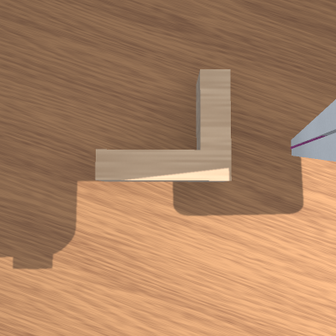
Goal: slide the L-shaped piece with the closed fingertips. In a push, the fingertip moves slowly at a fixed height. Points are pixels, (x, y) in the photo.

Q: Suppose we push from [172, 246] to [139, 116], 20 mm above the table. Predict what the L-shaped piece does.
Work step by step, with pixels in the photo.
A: In the photo, it goes mostly up.
The center of mass is at [182, 146].
The push's line passes left of the center of mass.
Pushing up, left of the center of mass, turns it clockwise.
Answer: It slides, and turns clockwise by about 40° (seen from above).
